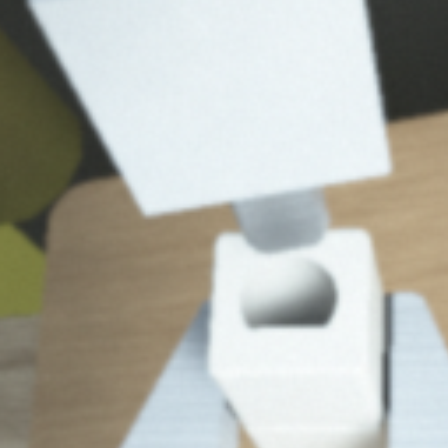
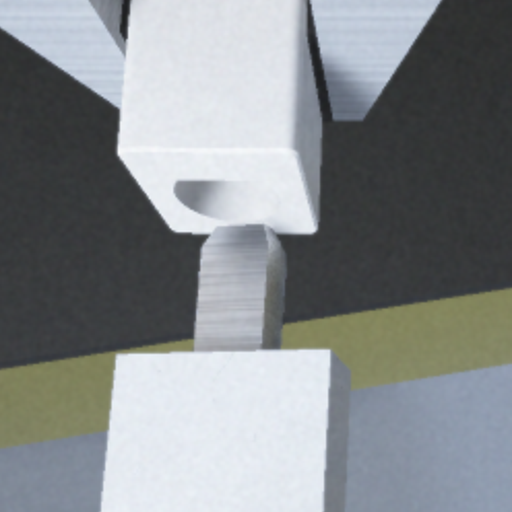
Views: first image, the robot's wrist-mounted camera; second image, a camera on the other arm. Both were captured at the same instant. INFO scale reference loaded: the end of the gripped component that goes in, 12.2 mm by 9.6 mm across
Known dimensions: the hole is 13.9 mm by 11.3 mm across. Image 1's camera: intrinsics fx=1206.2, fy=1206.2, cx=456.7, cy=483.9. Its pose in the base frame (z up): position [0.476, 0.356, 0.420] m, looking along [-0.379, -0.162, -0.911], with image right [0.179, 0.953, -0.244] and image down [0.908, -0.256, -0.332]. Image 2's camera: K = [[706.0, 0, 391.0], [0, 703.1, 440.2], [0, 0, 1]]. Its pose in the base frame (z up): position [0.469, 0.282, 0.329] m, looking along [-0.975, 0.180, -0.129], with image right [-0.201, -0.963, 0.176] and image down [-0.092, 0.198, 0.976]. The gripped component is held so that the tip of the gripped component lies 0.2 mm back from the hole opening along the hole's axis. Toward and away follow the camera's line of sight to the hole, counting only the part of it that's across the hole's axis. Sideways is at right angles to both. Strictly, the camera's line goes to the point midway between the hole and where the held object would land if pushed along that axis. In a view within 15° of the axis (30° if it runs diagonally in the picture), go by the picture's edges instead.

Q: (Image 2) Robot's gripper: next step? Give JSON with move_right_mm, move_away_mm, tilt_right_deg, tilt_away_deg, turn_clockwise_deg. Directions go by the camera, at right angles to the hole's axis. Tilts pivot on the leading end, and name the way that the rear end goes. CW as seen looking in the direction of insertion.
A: {"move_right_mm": -2.8, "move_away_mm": -9.6, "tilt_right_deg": 1, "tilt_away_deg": 0, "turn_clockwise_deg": 10}
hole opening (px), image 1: [288, 299]
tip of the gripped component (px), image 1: [289, 235]
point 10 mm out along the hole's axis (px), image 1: [274, 265]
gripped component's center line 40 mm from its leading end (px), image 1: [228, 53]
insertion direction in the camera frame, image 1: [0.05, 0.31, 0.95]
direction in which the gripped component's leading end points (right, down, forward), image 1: [0.04, 0.31, 0.95]
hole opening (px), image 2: [227, 197]
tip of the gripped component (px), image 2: [246, 232]
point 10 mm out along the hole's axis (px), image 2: [223, 267]
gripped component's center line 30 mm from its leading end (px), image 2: [231, 431]
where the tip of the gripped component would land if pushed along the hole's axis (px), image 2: [246, 231]
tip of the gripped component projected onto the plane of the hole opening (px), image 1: [290, 236]
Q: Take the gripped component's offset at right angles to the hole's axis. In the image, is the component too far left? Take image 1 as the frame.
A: No
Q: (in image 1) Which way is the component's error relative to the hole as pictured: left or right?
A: Right
